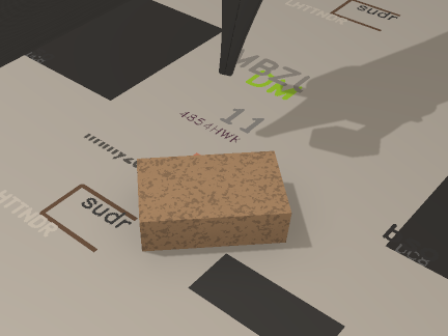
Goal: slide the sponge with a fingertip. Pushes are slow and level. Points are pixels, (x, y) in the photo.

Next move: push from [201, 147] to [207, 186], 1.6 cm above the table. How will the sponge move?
It slides along with almost no turn.
